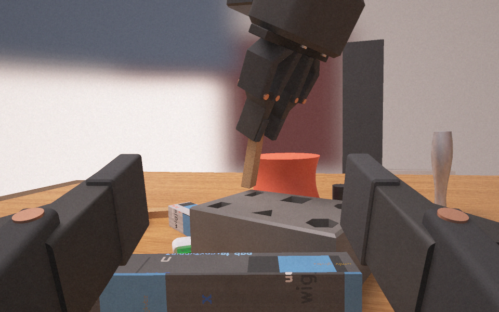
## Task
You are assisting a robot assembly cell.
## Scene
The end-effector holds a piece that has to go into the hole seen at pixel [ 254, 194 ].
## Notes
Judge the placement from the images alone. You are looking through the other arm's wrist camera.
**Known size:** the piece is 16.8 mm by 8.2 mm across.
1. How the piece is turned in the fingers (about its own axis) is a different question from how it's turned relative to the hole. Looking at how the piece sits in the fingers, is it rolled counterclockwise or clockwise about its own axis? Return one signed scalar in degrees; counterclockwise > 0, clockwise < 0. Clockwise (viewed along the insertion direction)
17
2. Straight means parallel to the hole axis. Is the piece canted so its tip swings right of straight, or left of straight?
Left
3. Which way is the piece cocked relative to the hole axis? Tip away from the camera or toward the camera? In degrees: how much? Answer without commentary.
Away, 2 degrees
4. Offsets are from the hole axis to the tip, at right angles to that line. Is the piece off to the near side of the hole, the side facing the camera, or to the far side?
far
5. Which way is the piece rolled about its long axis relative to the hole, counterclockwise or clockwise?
Counterclockwise
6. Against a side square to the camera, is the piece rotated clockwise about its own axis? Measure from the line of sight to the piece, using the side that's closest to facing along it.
Yes
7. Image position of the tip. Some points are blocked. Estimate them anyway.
[248, 186]
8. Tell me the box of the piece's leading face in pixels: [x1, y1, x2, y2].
[240, 183, 255, 188]
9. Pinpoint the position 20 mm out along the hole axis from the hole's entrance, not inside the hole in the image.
[253, 170]
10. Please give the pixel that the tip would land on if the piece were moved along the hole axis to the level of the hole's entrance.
[248, 189]
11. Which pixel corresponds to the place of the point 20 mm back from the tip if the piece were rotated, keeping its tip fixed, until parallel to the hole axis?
[247, 163]
